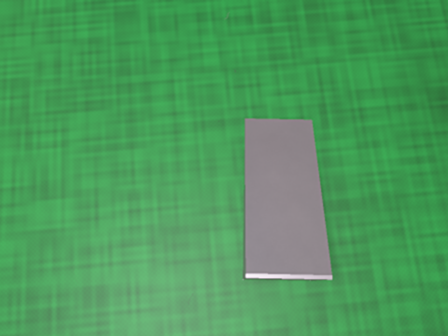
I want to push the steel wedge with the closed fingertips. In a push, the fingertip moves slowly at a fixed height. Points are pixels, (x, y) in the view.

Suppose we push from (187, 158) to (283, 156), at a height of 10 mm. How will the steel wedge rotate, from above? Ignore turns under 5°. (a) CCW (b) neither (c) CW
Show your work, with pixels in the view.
In the view, it goes mostly right.
The center of mass is at (281, 216).
The push's line passes above the center of mass.
Pushing right, above the center of mass, turns it clockwise.
Answer: c
